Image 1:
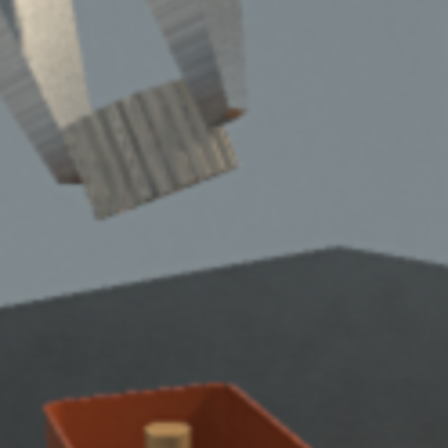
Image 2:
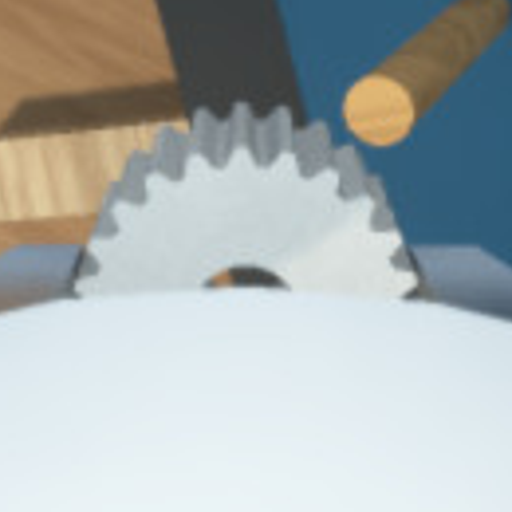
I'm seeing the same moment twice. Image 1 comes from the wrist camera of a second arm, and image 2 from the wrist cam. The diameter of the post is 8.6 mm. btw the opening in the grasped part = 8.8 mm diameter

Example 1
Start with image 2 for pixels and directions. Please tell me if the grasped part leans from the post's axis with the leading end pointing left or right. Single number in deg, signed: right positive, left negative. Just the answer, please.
-19

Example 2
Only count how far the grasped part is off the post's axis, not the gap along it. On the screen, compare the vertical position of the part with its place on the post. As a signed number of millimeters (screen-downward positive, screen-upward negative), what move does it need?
-2.7 mm

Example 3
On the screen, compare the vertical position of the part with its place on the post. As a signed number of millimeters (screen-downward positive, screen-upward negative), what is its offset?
+2.7 mm

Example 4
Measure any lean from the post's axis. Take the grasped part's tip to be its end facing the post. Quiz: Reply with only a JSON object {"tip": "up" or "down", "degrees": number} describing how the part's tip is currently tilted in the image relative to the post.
{"tip": "down", "degrees": 3}

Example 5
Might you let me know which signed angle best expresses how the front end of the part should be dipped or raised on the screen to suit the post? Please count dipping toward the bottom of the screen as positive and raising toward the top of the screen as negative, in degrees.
-3°
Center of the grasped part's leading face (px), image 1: [168, 193]
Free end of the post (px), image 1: [167, 428]
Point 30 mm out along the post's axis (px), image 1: [160, 275]
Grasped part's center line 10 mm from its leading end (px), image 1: [148, 143]
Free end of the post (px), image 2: [378, 111]
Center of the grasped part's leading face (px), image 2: [245, 250]
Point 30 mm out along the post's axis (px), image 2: [305, 180]
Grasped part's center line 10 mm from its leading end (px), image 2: [245, 284]
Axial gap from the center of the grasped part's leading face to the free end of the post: 45.1 mm
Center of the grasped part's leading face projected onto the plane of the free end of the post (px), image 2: [368, 132]
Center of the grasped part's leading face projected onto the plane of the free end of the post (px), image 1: [179, 425]
